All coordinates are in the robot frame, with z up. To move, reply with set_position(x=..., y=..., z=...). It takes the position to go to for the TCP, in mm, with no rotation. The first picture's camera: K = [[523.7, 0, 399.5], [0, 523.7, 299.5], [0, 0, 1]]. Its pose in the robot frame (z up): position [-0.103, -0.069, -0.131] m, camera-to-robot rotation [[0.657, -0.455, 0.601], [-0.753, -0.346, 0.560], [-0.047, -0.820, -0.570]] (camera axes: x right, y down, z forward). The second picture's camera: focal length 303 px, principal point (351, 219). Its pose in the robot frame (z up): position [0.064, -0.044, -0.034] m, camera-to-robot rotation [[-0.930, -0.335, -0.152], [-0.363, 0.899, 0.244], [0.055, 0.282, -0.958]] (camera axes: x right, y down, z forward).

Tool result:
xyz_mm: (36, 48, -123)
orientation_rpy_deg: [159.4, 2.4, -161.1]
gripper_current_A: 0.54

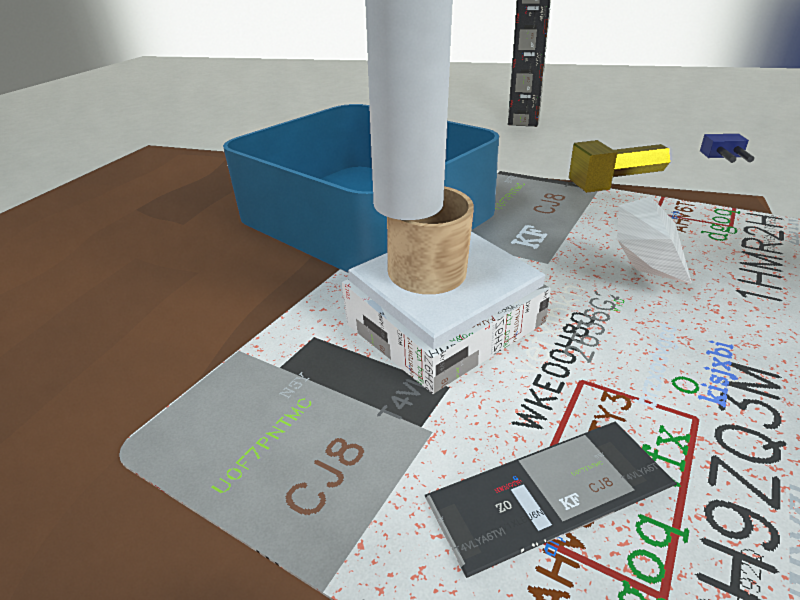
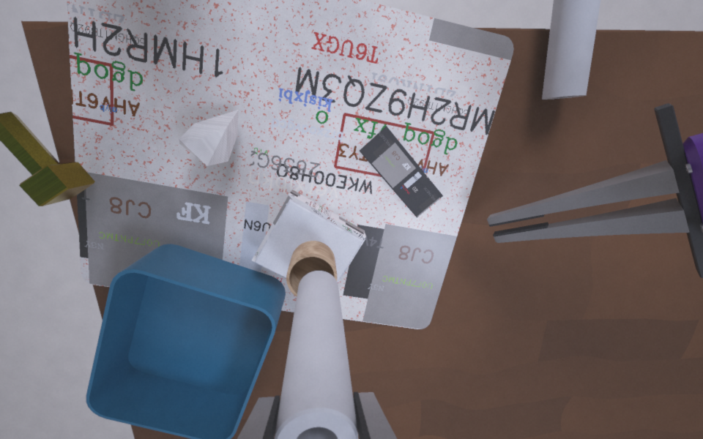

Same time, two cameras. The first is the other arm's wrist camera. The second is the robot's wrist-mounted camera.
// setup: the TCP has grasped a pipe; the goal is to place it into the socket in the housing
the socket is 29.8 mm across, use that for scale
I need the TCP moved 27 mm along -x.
set_position(x=9, y=48, z=-123)
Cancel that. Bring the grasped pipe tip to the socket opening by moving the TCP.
set_position(x=43, y=42, z=-125)
